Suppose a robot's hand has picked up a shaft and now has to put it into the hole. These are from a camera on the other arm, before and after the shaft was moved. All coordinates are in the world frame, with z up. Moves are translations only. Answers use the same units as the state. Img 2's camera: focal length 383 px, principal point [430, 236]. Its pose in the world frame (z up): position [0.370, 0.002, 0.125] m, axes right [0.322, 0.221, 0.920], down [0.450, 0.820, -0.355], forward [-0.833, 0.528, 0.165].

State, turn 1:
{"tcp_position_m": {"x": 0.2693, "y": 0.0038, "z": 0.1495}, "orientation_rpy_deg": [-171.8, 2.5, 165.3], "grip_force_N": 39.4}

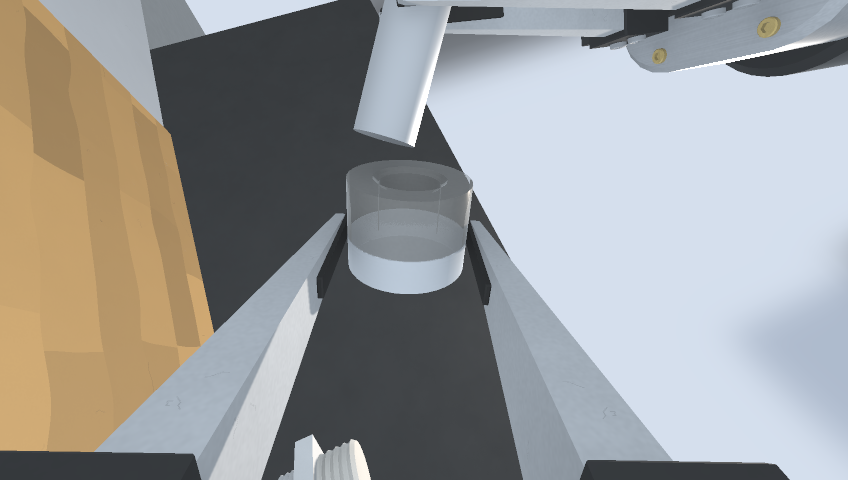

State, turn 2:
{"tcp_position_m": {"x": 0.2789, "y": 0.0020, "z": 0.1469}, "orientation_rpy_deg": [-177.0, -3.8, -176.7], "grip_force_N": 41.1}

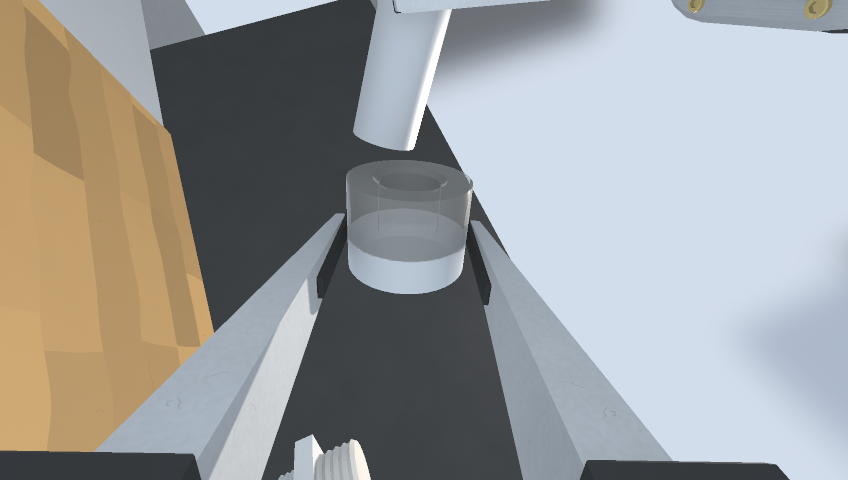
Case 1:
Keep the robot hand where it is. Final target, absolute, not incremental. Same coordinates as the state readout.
{"x": 0.2789, "y": 0.0020, "z": 0.1469}

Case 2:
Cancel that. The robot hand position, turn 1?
{"x": 0.2693, "y": 0.0038, "z": 0.1495}

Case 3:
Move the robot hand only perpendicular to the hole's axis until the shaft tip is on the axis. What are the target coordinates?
{"x": 0.2855, "y": 0.0036, "z": 0.1519}
